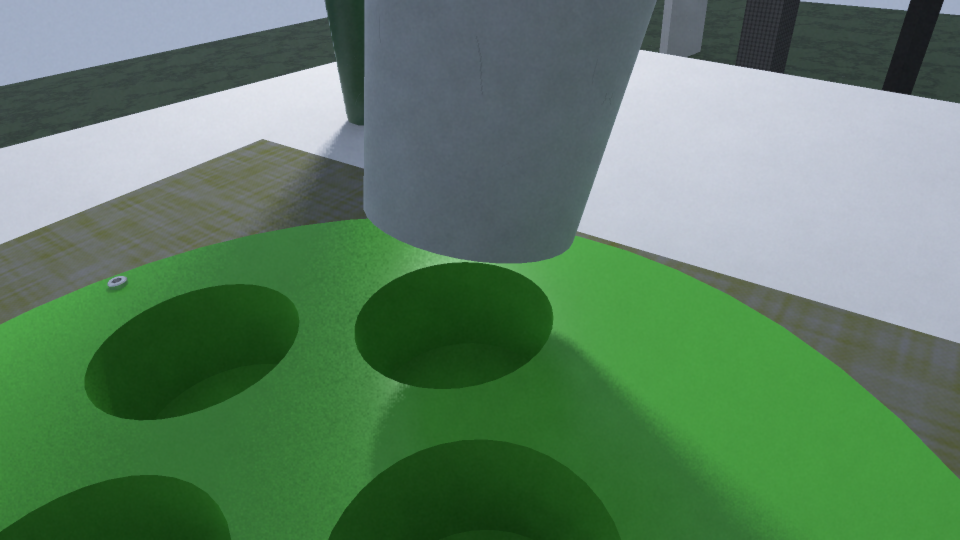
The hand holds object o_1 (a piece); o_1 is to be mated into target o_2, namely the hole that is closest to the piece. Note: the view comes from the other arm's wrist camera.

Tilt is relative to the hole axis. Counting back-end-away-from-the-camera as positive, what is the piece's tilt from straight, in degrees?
7 degrees
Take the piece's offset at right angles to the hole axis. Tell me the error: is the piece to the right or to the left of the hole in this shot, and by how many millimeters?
To the right, 7 millimeters
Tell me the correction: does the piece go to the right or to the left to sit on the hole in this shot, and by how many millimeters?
To the left, 7 millimeters
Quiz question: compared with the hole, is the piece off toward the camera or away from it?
Toward it
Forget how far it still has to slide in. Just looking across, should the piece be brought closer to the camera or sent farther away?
farther away
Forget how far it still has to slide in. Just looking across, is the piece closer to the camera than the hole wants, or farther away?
closer
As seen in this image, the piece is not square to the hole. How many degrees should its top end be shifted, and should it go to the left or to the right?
14 degrees, to the left
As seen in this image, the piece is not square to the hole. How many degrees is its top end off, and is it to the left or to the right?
14 degrees, to the right
